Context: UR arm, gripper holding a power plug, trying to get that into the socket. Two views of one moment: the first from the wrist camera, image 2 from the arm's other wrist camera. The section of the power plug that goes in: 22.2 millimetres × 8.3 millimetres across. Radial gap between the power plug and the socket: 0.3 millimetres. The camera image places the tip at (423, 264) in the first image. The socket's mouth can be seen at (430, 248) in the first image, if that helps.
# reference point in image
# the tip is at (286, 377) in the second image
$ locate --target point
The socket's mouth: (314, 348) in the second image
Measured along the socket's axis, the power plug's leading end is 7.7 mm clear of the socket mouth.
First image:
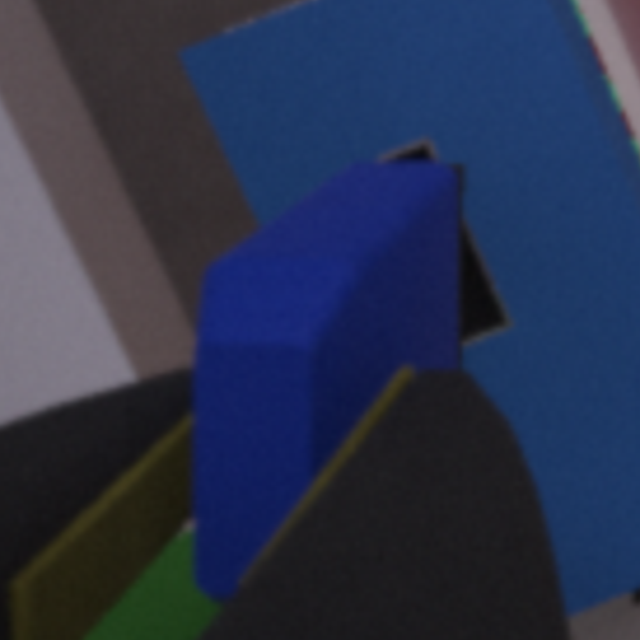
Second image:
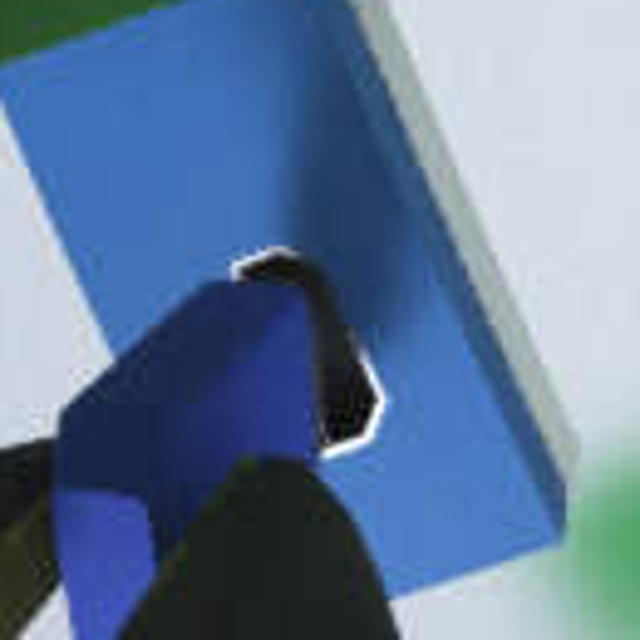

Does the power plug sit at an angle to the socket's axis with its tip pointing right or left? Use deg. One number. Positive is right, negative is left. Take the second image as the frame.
2
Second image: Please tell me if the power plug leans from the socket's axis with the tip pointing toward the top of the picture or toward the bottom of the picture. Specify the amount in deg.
Up, 1°
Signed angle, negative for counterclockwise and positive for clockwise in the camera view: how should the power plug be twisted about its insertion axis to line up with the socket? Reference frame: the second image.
-24°
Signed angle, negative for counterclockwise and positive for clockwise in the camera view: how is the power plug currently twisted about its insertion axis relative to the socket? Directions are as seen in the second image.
24°
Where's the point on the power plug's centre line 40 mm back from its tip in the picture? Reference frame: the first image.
(294, 418)
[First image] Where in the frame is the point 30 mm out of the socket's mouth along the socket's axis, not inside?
(339, 351)
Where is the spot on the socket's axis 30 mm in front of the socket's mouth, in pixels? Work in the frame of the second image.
(239, 451)
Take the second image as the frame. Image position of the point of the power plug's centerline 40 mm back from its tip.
(151, 551)
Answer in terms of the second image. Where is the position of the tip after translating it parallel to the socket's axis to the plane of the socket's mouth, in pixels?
(303, 354)
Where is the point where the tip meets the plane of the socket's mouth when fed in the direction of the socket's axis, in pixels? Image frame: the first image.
(442, 242)
